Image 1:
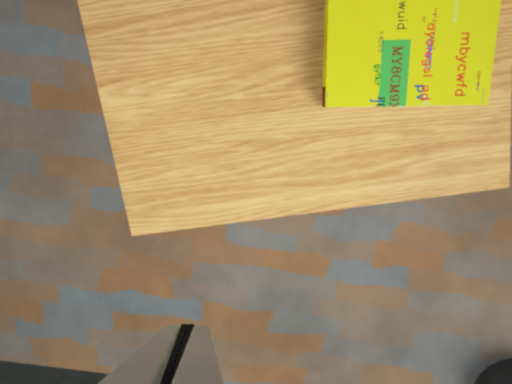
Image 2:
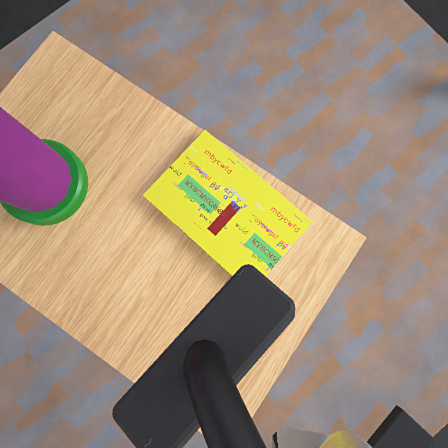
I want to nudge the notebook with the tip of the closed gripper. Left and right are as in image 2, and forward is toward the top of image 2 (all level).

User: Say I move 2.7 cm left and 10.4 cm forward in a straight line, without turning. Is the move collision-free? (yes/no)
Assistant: yes
